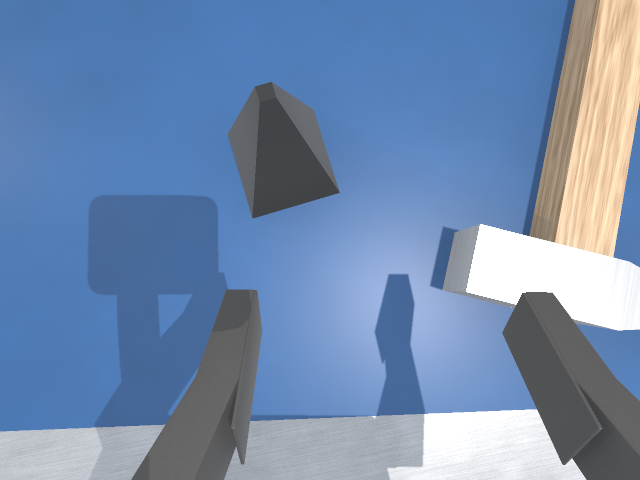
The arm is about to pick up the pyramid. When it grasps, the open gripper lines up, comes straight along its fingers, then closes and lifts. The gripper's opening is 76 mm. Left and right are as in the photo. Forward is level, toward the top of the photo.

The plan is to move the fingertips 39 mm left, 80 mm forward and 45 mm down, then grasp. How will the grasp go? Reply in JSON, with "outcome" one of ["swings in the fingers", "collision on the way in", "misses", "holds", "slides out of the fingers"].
{"outcome": "holds"}

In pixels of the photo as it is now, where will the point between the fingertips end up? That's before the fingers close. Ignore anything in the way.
(274, 118)

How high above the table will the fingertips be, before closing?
37 mm

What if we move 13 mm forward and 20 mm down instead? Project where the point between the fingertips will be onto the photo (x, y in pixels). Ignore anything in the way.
(375, 272)

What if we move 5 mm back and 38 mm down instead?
(368, 316)

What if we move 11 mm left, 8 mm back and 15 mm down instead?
(346, 332)

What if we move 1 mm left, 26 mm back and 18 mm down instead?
(375, 386)

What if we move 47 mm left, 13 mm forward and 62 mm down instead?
(259, 273)

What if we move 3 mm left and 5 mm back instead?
(376, 330)

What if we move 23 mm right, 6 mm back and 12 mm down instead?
(447, 328)

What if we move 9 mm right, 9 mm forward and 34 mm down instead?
(392, 281)
